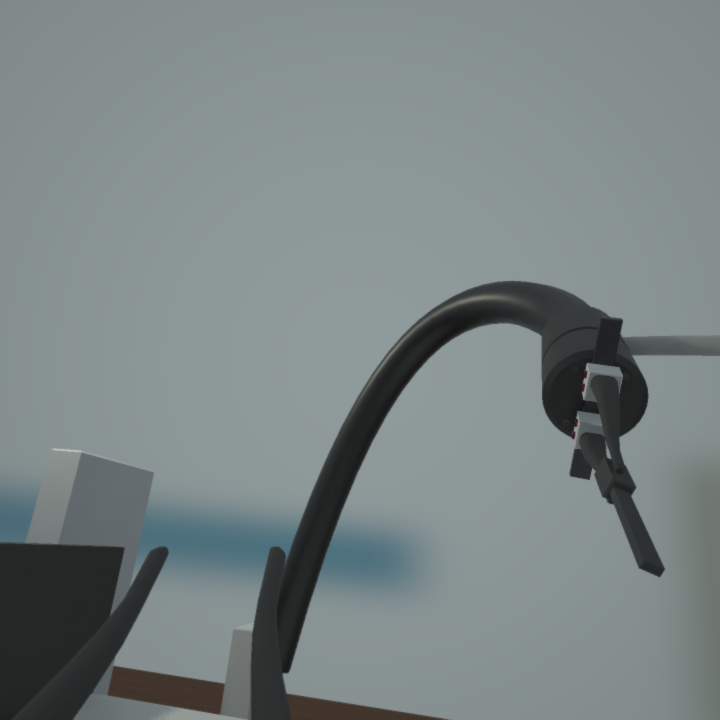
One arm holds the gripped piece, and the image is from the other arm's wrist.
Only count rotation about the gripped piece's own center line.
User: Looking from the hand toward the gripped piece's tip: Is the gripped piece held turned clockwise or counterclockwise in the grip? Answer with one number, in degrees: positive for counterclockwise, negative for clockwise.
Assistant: 16
